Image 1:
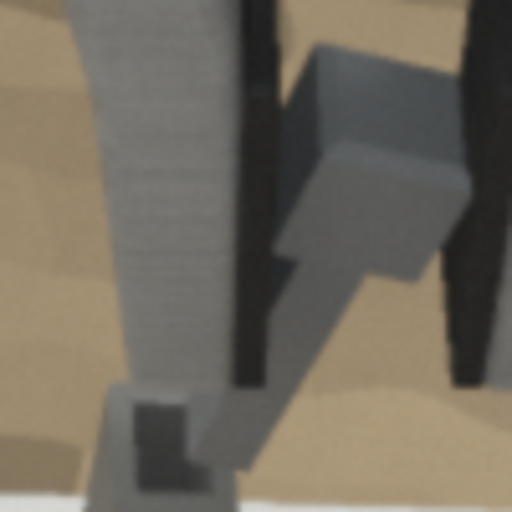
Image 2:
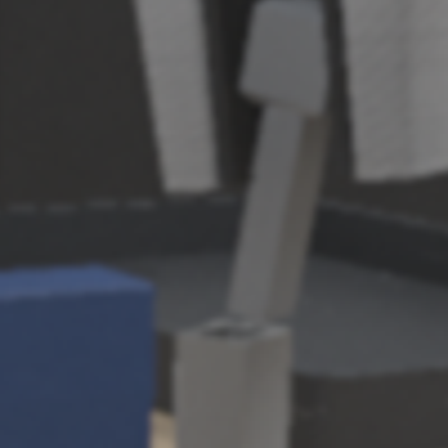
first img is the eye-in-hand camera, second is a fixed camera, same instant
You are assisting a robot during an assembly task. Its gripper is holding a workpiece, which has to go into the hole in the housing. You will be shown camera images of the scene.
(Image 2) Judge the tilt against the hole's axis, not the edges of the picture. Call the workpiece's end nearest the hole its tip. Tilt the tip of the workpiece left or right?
Right
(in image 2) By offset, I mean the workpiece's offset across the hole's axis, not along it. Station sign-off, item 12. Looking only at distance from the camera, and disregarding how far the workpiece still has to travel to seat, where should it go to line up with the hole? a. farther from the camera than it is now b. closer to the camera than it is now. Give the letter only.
a
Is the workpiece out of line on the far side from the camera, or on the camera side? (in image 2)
On the camera side, 1.1 mm.
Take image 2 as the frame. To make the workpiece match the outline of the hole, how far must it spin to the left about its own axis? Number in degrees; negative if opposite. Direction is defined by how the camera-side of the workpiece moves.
-3
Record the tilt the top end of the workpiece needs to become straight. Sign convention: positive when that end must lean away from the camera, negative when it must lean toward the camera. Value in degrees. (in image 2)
4°
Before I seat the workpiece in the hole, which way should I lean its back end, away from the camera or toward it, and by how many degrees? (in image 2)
Away from the camera, by 4 degrees.
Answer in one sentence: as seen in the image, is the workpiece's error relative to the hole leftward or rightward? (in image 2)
Its error is rightward.
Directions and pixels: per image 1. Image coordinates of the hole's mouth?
(172, 448)
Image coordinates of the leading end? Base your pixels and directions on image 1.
(217, 427)
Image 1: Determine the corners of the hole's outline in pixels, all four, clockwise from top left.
(131, 402), (207, 405), (214, 495), (137, 492)
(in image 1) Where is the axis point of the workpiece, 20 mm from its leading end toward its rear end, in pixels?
(312, 260)
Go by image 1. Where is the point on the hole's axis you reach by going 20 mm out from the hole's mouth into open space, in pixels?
(214, 278)
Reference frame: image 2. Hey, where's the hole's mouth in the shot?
(234, 331)
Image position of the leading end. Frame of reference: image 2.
(260, 313)
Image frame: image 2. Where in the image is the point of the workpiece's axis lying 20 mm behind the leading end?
(293, 144)
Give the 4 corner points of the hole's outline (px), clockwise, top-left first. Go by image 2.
(195, 334), (228, 323), (272, 329), (241, 339)
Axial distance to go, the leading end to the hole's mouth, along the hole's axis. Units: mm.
2.4 mm
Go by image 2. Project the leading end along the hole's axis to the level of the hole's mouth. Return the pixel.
(259, 334)
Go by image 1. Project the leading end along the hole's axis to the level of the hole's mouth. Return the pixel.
(212, 446)
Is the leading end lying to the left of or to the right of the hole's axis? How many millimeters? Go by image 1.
2.9 mm right
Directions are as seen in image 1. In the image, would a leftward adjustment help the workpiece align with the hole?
Yes
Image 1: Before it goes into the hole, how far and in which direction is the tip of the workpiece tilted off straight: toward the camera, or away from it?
2° toward the camera
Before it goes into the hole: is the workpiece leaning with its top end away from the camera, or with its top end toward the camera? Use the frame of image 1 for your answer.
away
